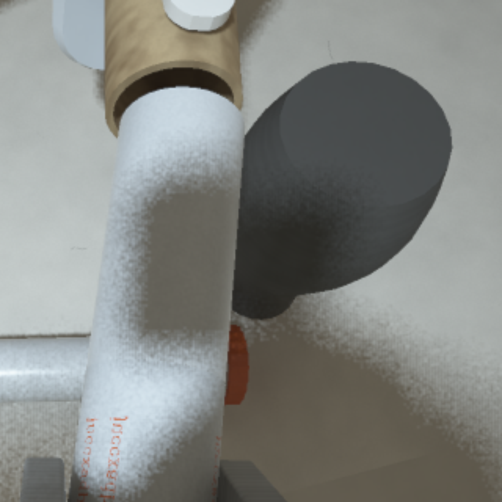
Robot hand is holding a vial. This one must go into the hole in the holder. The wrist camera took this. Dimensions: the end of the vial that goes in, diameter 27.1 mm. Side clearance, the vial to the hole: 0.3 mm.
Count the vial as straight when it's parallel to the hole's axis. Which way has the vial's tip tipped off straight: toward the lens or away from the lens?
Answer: Away from the lens, by 1.7°.
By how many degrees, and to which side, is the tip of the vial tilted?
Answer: 7.3° to the right
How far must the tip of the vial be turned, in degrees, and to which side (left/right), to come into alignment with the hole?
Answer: 7.3 degrees, left
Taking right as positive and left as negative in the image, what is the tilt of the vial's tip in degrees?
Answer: 7.3°
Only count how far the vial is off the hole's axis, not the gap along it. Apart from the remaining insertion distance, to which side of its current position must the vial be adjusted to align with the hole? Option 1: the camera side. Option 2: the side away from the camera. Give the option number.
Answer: 2
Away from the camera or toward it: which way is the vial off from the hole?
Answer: toward
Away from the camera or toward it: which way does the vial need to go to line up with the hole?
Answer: away
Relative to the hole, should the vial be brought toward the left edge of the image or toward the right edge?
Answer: It should be brought toward the left edge.
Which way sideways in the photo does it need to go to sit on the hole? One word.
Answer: left
